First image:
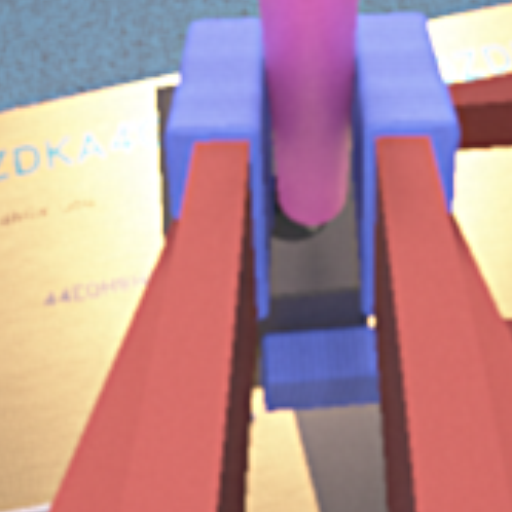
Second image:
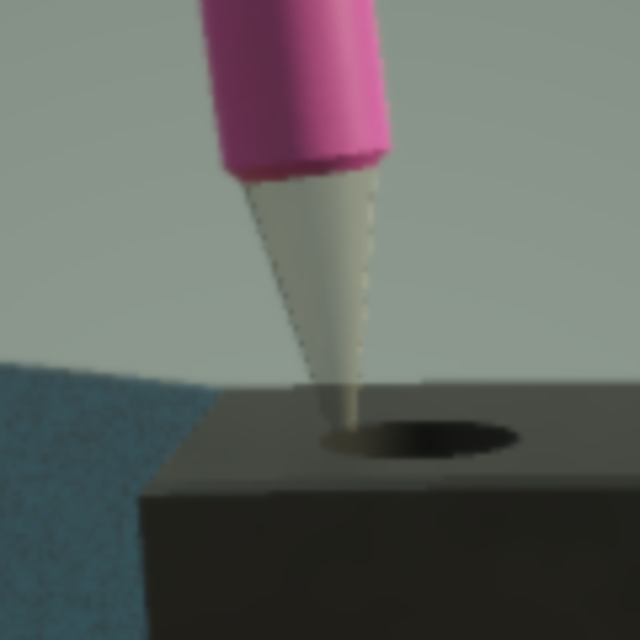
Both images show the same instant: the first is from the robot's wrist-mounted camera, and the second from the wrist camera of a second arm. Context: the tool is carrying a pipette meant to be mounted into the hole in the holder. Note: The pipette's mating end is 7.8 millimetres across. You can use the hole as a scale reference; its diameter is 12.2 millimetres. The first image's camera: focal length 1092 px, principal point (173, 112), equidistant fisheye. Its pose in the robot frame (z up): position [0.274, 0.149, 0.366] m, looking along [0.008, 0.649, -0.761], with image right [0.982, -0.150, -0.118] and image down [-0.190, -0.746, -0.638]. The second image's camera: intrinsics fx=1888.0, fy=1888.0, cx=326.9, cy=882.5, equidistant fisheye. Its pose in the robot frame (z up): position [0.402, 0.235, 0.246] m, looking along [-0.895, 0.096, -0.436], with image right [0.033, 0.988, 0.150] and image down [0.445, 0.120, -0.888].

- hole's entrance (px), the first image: (292, 206)
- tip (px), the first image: (312, 226)
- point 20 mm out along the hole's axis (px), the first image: (289, 150)
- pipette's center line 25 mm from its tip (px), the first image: (312, 170)
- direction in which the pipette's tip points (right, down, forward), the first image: [0.12, 0.40, 0.91]
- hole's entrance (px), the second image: (419, 438)
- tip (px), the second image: (342, 428)
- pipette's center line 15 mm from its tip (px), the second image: (309, 175)
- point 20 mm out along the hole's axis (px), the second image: (409, 106)
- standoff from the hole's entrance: 1.3 mm
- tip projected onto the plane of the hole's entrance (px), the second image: (343, 449)
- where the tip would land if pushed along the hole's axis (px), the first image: (312, 229)

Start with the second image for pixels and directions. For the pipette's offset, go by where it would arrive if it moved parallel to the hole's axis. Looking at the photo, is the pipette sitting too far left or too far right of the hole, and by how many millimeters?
Too far left, 4.5 mm

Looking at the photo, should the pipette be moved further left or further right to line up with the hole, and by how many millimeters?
Further right, 4.5 mm

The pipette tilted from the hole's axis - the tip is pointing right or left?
right

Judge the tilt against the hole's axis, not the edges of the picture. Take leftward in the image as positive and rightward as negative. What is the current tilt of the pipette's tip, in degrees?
-5°

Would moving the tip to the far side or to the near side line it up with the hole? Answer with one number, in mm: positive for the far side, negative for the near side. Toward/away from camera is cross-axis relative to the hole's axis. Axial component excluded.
+2.5

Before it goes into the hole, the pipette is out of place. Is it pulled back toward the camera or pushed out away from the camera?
Pulled back
